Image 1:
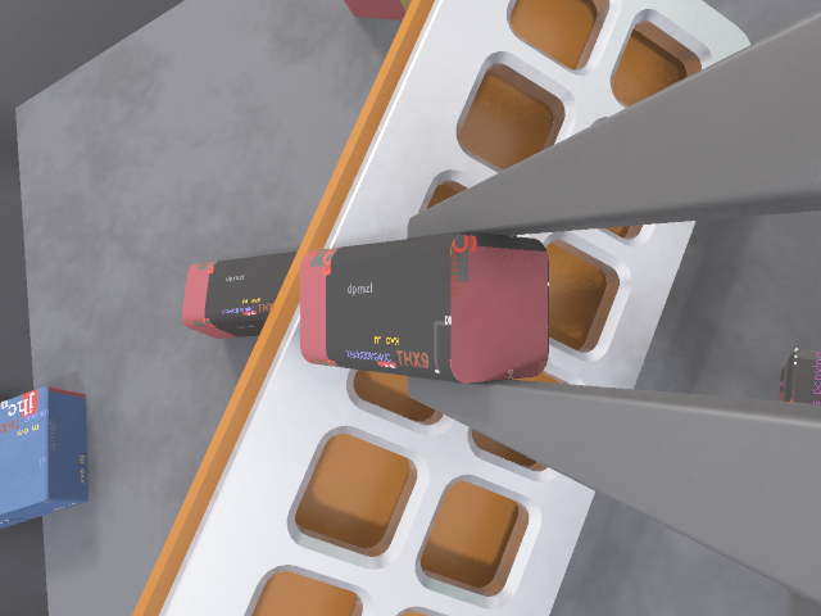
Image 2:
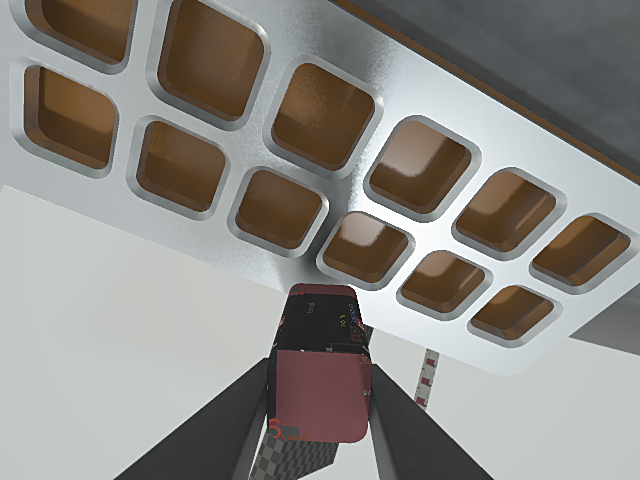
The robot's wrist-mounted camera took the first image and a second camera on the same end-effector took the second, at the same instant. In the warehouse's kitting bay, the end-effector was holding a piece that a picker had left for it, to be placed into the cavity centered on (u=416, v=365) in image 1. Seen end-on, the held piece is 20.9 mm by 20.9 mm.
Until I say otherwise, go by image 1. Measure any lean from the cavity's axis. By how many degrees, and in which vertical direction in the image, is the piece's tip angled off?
3.3° down
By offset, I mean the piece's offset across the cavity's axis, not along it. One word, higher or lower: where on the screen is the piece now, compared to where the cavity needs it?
higher
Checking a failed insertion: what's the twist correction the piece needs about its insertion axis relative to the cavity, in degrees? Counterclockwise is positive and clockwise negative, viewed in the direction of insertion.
-24.2°
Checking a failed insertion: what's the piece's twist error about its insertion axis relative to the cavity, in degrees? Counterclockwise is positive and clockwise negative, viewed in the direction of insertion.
24.2°
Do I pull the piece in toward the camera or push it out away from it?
Push it out away from the camera, 19 mm.
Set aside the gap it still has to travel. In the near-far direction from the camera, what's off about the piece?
It's too near the camera.
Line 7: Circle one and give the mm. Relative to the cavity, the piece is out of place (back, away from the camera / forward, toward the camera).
Forward, toward the camera, 19 mm
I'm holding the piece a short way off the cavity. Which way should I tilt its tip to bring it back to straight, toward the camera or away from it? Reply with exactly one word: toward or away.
away
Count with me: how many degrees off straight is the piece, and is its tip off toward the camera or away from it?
20.9 degrees, toward the camera.
